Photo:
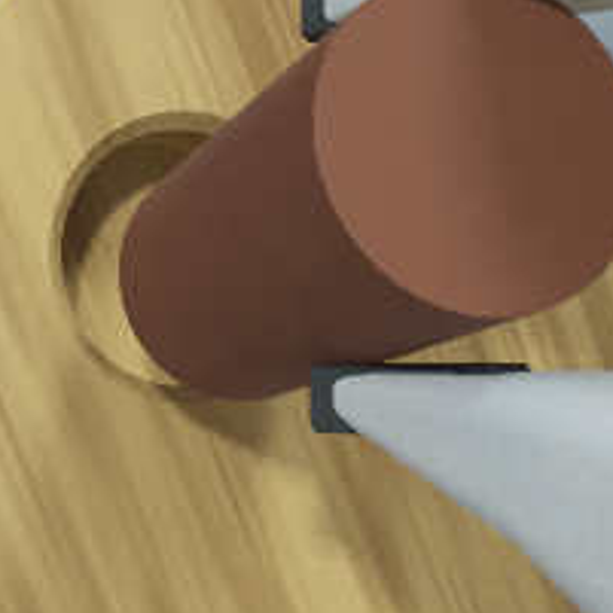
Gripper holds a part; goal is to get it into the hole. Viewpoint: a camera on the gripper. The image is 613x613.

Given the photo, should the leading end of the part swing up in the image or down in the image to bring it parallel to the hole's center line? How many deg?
up, 9.2°
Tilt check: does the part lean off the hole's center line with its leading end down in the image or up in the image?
down
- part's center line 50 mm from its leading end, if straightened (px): [482, 257]
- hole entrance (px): [189, 256]
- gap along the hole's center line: 12.4 mm
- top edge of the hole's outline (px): [175, 127]
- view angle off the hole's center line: 21.9°
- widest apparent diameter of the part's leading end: 247 px
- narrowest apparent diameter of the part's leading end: 228 px
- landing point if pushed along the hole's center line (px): [196, 281]
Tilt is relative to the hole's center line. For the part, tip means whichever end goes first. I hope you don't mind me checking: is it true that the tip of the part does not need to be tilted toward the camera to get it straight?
No
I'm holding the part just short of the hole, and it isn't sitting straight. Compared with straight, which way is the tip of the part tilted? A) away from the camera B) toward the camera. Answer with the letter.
A
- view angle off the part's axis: 22.1°
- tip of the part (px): [238, 278]
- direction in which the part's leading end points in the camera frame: [-0.27, 0.18, 0.95]
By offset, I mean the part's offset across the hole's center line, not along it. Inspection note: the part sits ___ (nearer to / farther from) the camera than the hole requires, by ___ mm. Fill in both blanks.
Farther from, 0.6 mm
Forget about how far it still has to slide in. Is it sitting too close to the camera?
No
